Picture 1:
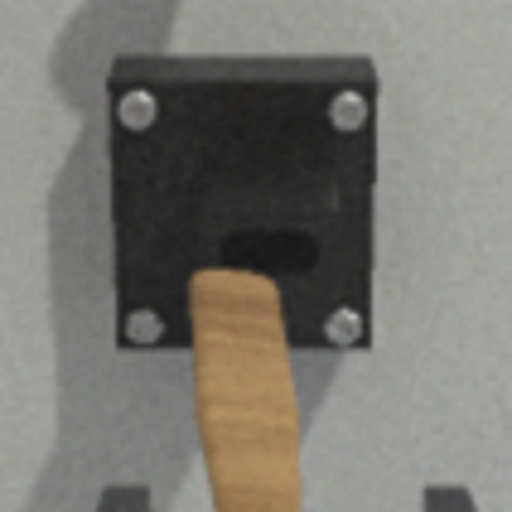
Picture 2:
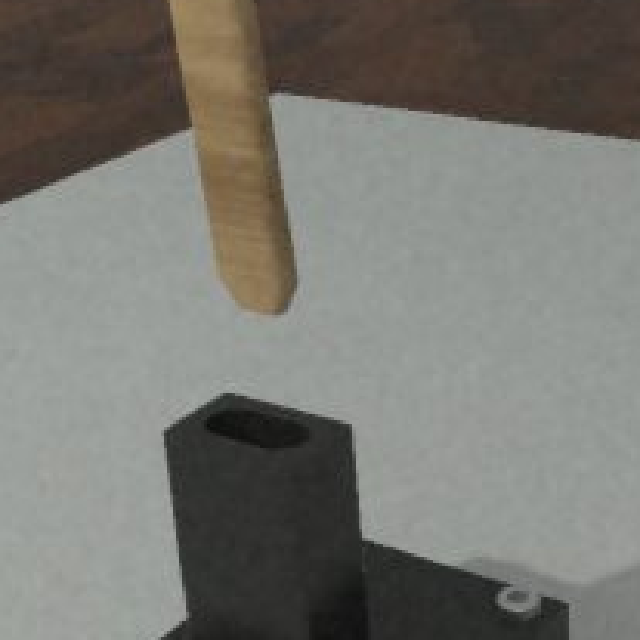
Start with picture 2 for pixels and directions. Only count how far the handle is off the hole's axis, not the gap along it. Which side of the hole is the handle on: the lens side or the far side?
the lens side
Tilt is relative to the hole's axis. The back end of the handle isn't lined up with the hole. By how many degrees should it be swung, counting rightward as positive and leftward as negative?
+4°
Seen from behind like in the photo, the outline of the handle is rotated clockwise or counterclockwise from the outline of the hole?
clockwise
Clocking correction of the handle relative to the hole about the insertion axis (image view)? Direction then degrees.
CCW 8 deg
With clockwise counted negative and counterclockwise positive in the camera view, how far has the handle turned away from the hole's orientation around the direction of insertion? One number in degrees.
-8°
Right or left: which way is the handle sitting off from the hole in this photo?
right
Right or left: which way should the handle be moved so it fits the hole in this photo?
left
